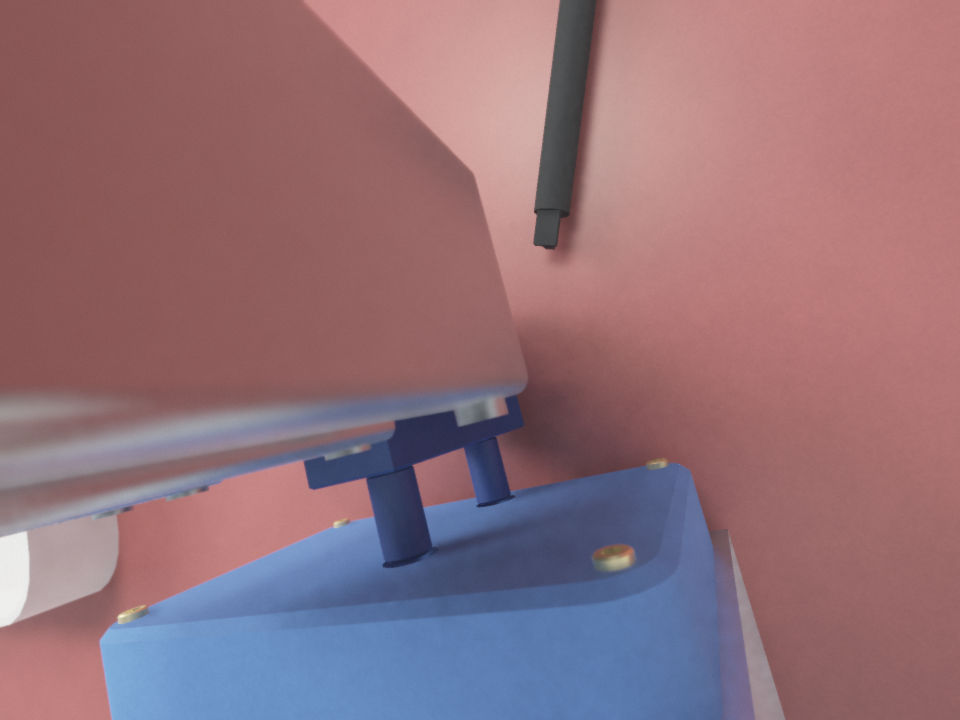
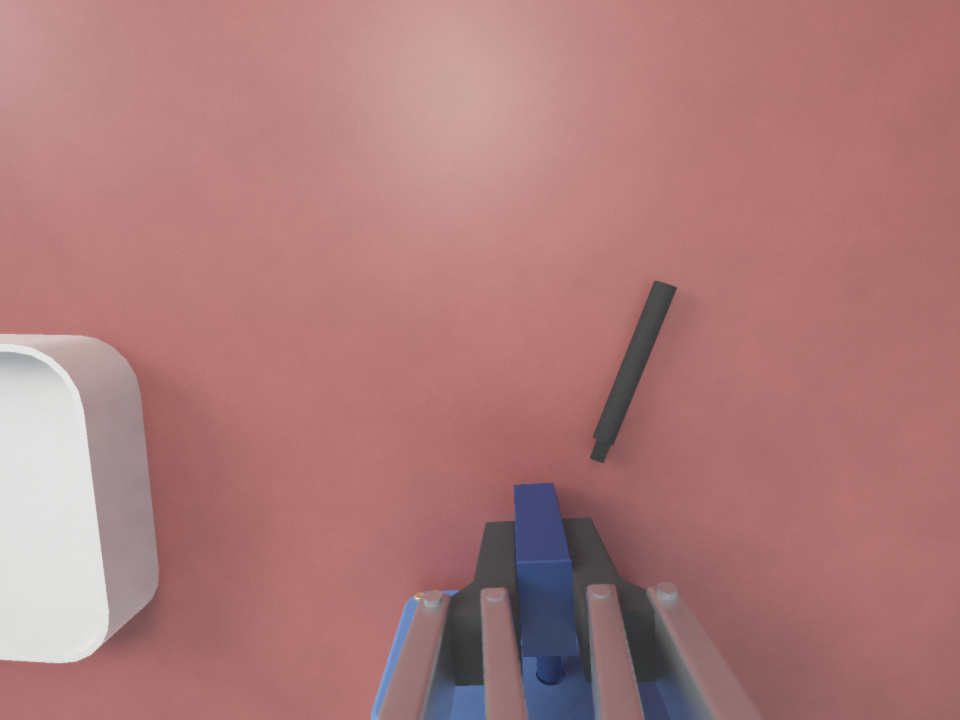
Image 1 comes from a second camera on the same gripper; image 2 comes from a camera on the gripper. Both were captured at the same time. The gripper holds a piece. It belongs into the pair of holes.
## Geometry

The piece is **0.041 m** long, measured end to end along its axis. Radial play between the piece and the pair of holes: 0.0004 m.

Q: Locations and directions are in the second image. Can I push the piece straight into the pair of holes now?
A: Yes. It's lined up and straight, so push it straight in.
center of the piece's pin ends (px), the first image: (459, 523)
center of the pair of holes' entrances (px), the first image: (460, 524)
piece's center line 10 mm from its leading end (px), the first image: (445, 467)
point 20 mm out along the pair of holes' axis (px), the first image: (433, 413)
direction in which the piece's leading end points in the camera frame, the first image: [0.25, 0.96, -0.11]
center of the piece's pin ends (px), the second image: (545, 634)
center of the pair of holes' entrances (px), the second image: (546, 634)
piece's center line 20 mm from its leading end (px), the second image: (541, 578)
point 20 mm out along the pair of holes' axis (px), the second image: (542, 578)
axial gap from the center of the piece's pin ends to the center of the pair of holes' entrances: 0.2 mm
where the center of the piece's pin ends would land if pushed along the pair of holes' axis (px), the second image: (545, 635)
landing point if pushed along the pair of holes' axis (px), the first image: (459, 524)

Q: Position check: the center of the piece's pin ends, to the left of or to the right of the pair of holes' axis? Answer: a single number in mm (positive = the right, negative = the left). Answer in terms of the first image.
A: -0.2
